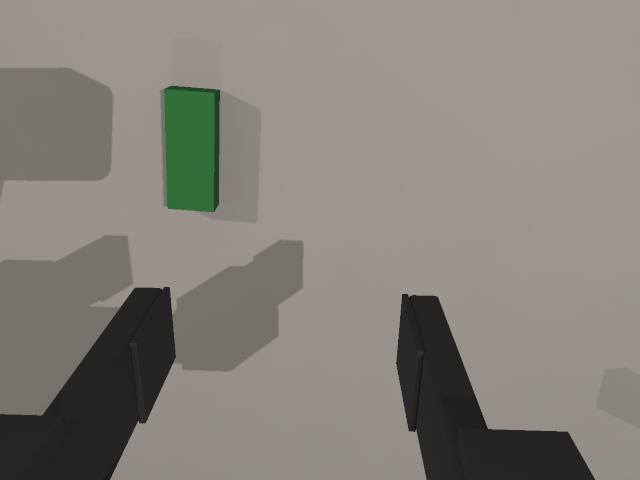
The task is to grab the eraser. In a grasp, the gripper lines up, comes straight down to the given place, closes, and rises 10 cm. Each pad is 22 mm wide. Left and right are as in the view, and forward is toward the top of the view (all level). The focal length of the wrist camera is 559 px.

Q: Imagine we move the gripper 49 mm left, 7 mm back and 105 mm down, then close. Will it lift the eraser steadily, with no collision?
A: Yes

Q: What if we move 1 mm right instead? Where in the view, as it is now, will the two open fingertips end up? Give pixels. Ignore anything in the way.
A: (177, 322) and (403, 329)

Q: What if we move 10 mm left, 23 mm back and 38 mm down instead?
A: (179, 323) and (354, 328)

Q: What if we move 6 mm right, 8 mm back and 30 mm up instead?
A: (168, 419) and (438, 428)

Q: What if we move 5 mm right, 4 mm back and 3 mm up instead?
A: (191, 340) and (419, 346)

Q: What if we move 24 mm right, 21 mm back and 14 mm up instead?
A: (258, 419) and (492, 426)
